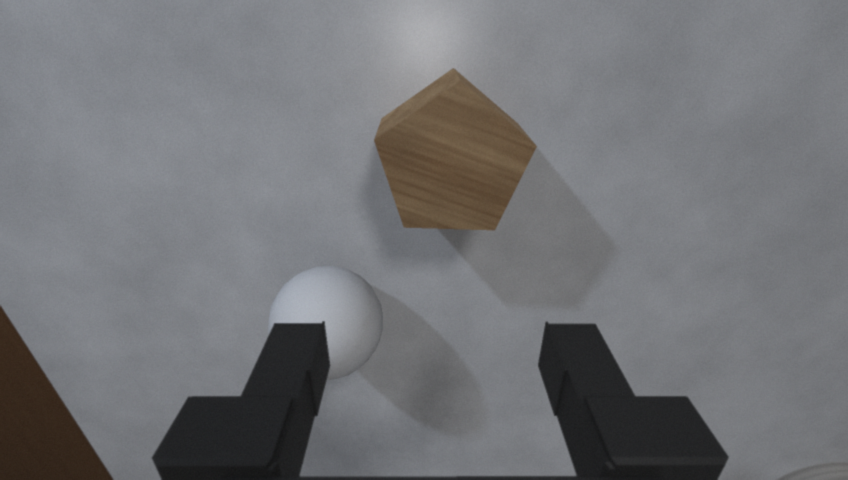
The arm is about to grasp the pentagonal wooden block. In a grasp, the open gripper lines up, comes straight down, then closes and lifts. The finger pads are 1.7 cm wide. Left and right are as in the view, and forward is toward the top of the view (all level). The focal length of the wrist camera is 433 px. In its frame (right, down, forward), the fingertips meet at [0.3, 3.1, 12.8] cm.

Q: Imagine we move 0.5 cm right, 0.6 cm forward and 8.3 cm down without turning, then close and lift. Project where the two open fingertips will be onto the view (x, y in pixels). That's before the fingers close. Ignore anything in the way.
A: [371, 209] and [509, 210]

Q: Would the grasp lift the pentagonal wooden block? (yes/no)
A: yes

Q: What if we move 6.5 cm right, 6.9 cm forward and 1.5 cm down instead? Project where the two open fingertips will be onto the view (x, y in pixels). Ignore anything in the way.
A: [570, 89] and [820, 91]

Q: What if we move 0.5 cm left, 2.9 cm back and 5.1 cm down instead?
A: [345, 315] and [492, 315]

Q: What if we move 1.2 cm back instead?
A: [331, 372] and [536, 372]

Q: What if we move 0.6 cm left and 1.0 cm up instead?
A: [297, 370] and [527, 370]

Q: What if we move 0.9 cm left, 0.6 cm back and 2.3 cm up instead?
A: [276, 426] and [524, 426]

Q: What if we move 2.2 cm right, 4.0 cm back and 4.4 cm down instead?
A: [407, 343] and [554, 343]

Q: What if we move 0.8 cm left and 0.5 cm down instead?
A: [305, 332] and [512, 333]
